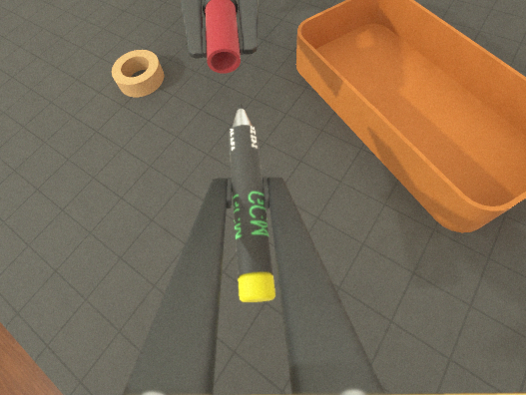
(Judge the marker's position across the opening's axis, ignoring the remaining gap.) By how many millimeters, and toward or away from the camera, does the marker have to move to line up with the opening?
1.7 mm toward the camera.
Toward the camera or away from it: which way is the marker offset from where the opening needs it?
Away
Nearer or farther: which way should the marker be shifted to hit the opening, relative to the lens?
Nearer
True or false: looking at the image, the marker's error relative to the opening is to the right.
True
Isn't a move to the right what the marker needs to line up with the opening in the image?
No
